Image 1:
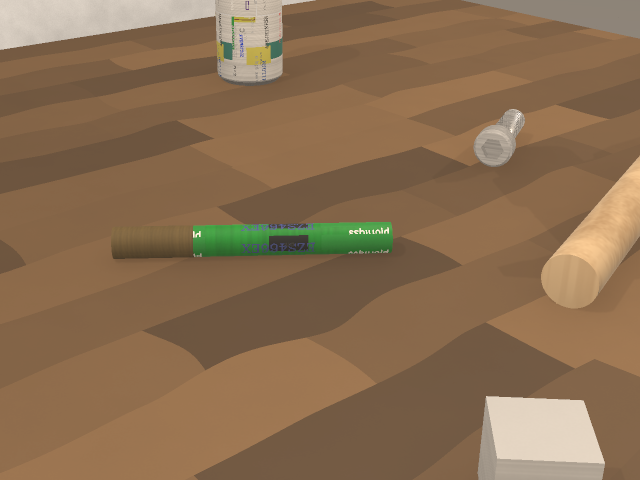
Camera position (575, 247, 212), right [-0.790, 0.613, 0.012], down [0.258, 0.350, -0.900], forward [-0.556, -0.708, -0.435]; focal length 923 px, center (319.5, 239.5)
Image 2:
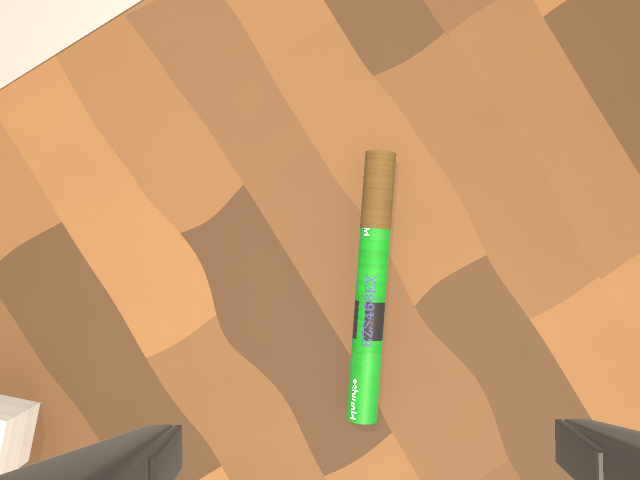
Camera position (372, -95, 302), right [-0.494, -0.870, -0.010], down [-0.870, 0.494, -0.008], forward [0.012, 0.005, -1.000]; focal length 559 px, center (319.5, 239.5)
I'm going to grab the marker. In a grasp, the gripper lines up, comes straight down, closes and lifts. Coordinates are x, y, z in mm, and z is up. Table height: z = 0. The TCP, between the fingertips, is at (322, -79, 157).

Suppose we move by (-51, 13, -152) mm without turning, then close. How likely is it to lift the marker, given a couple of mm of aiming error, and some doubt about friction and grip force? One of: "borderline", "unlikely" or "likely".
unlikely

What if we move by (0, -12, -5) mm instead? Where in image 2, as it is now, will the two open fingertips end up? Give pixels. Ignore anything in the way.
(225, 417) and (584, 412)
